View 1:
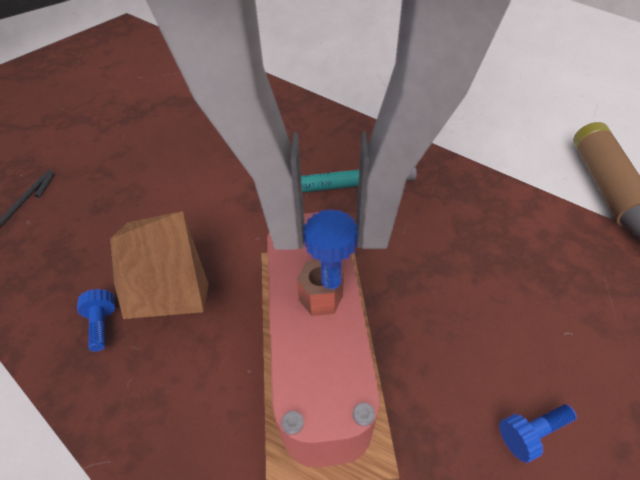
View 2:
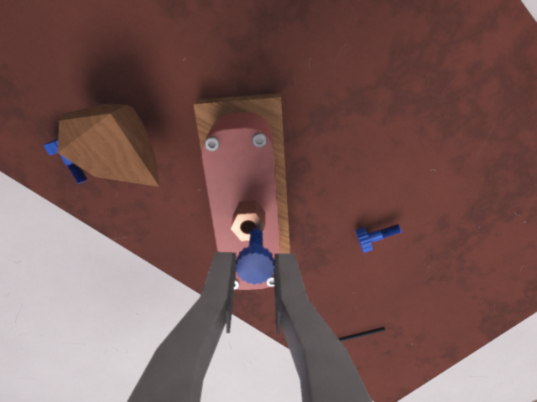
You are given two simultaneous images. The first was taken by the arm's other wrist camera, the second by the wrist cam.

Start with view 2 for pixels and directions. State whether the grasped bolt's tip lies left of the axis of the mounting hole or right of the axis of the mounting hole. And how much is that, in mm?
4 mm right

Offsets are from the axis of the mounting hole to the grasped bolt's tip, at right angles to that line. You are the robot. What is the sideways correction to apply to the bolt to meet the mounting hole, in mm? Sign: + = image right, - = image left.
-4 mm

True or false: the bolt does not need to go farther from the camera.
True
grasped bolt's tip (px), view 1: (331, 281)
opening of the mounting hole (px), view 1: (320, 276)
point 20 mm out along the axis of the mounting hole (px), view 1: (318, 235)
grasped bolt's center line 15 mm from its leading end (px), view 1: (330, 251)
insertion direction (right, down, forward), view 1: [0.03, 0.64, 0.77]
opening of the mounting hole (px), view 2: (248, 227)
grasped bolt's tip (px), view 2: (256, 234)
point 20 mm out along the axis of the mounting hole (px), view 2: (246, 254)
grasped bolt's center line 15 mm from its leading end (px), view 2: (255, 254)
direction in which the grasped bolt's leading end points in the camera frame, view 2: [-0.01, -0.44, 0.90]
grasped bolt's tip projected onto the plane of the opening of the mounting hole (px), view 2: (256, 232)
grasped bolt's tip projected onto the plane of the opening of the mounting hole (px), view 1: (331, 283)

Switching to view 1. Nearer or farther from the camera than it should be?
nearer

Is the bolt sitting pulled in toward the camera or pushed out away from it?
Pulled in toward the camera, 3 mm.
